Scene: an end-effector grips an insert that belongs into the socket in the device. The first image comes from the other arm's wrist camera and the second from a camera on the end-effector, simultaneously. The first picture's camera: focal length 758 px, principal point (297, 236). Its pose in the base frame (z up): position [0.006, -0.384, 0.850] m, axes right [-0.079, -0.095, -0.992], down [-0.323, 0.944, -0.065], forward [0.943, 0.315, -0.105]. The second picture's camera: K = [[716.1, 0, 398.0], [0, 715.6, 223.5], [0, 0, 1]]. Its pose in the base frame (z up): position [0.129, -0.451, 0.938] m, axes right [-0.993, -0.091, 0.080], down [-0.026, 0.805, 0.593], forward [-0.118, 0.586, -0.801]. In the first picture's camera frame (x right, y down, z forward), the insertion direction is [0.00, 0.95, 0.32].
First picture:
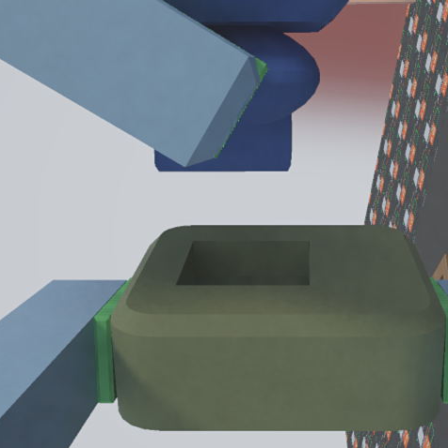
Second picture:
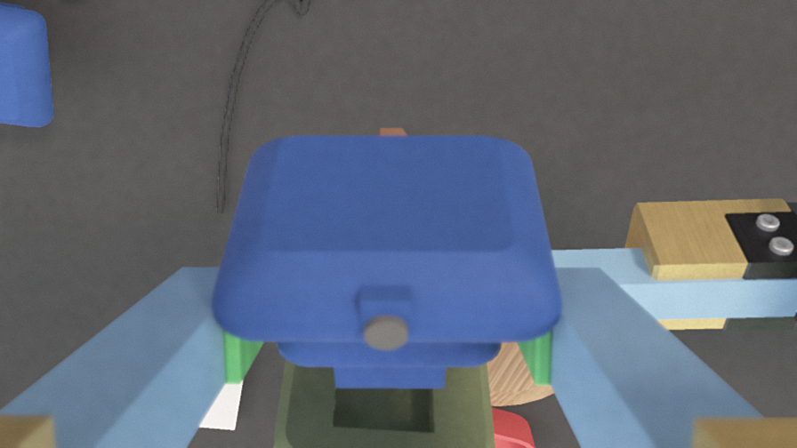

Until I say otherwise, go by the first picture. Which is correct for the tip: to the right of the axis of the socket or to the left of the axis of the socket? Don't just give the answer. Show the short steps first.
Tip at (229, 163), socket at (247, 261)
Gap along the axis ≈ 15.3 mm
Pushed straight in, it lands at (232, 261)
Its miss has a component of 15.8 px to the left
Scale that way ≈ 6.58 px/mm
Offset = 15.8 / 6.58 = 2.4 mm
=> Left
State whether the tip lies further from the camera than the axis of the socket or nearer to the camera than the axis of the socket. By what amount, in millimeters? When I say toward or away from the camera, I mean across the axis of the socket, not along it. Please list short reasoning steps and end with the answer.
The first picture: tip at (229, 163), socket at (247, 261)
The second picture: tip at (391, 347), socket at (384, 387)
Let g be the gap along the axis, d the offset away from the first picture's camera, and s the offset to the right in the first picture
s ≈ -2.4 mm
In the first picture it looks 14.4 mm out along the axis: 0.94 g + 0.35 d = 14.4
In the second picture it looks 0.1 mm across the axis (right is positive): -0.98 d - 0.18 s = 0.1
Solving: g = 15.2 mm, d = 0.3 mm
=> Further, 0.3 mm
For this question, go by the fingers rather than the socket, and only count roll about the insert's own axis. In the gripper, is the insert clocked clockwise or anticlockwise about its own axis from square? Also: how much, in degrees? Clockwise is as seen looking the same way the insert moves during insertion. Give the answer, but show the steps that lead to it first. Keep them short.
Across its tip, its midline runs from (169, 163) to (288, 163)
Square in the fingers, that would run from (169, 163) to (288, 163)
So it's rolled about 0°
=> 0°
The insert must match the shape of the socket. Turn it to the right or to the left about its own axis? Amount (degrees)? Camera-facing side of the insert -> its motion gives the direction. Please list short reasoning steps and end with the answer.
Across its tip, its midline runs from (169, 163) to (288, 163)
Matched to the socket, that would run from (169, 163) to (288, 163)
So it's rolled about 0°
=> 0°
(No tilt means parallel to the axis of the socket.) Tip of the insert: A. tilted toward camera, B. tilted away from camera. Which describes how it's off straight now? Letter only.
A
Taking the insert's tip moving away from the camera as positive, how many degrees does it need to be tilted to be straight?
6°
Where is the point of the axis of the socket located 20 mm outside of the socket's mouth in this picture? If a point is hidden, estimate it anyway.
(244, 131)
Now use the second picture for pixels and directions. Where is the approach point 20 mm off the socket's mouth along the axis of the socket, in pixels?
(394, 320)
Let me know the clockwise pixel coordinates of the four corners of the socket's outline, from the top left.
(339, 345), (431, 351), (434, 433), (332, 426)
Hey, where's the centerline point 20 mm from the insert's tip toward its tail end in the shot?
(389, 268)
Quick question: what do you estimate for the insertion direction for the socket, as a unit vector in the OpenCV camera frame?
[-0.10, 0.74, 0.66]
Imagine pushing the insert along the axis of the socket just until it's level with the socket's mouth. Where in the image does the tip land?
(383, 397)
